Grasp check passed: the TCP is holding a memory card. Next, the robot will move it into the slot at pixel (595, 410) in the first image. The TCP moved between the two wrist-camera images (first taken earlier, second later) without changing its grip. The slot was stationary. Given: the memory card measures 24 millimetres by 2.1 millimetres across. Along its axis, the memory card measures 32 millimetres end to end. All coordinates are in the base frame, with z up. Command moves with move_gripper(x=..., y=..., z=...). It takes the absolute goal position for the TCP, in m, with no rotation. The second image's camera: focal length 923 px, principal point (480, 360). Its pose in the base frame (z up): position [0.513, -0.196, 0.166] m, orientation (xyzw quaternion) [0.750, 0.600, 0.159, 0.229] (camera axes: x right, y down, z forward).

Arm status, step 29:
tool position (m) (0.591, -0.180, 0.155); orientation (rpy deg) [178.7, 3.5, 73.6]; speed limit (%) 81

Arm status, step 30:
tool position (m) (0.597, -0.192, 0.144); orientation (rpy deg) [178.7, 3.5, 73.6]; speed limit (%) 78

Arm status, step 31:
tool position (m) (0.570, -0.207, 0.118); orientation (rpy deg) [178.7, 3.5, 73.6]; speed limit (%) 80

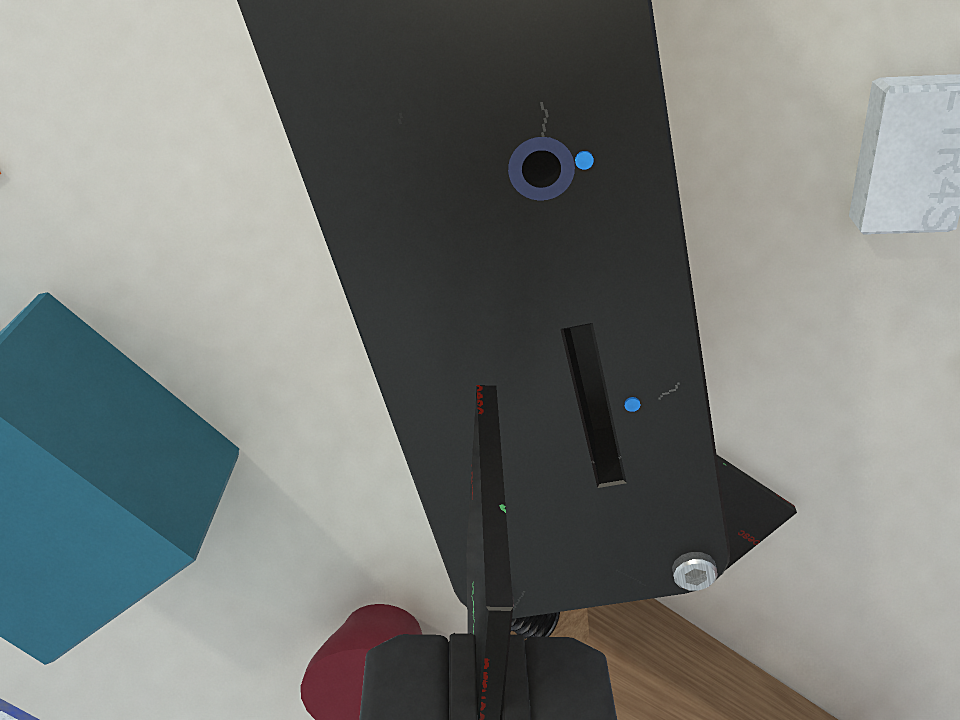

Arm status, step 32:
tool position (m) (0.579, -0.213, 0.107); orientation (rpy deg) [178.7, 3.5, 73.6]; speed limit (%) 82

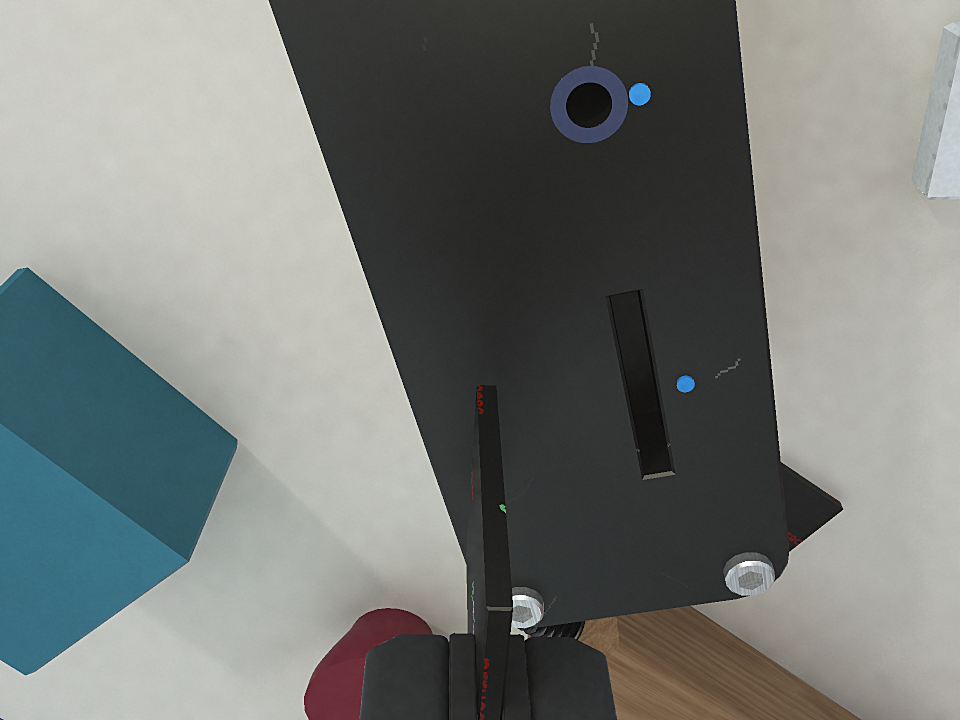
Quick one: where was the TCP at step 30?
(0.597, -0.192, 0.144)
